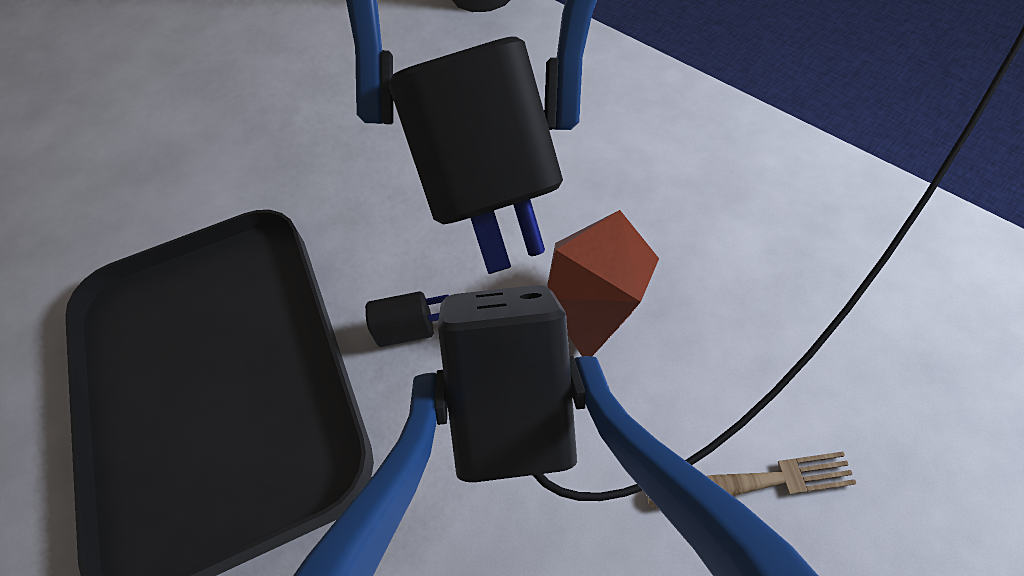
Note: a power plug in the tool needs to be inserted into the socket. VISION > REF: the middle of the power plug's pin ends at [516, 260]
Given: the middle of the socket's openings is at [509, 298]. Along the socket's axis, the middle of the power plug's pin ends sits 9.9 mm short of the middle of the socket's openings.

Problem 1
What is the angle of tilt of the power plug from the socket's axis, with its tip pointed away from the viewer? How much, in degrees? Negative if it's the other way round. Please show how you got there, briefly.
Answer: If it were straight, the power plug would be seen about 79° from end-on
It's seen about 78° from end-on
Its tail end leans 79 - 78 = 1° toward the viewer, so its tip points away from the viewer
Answer: 1

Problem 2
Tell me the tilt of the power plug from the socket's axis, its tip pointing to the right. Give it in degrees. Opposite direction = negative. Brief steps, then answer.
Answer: Tip at [516, 260]
50 mm back along its center line: [459, 74]
If it were straight, that would be at [498, 66]
The difference has a component of 39.4 px to the left
At about 3.96 px/mm, that's 39.4 / 3.96 = 9.9 mm
Its tail end leans asin(9.9 / 50) = 11° that way, so its tip points to the right
Answer: 11

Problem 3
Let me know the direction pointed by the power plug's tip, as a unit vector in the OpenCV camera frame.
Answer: [0.29, 0.93, 0.23]

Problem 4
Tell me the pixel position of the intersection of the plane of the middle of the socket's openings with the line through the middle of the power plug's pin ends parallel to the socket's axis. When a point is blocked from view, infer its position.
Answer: [519, 295]

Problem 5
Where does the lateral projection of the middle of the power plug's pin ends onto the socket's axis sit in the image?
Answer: [505, 262]
